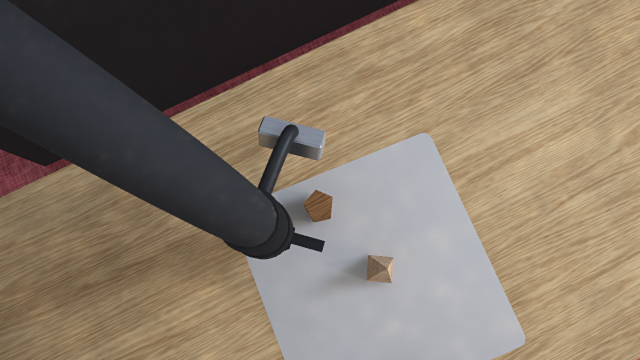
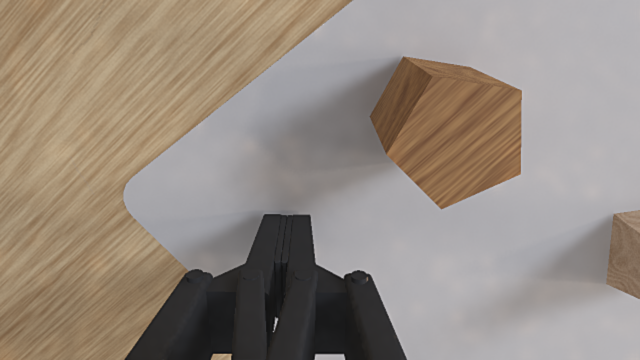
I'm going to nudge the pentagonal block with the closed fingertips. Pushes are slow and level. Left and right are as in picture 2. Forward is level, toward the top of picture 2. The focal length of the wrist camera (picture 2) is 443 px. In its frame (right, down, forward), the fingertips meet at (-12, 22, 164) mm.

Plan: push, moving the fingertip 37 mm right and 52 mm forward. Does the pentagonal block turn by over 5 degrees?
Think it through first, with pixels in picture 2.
The push goes from (287, 240) to (398, 101).
In picture 2, it goes mostly up.
The center of mass is at (440, 123). Projected to the push's height, it's at (428, 110).
The push's line passes left of the center of mass.
Pushing up, left of the center of mass, turns it clockwise.
Answer: Yes

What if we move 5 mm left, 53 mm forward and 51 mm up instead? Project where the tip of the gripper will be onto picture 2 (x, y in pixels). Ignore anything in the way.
(245, 145)
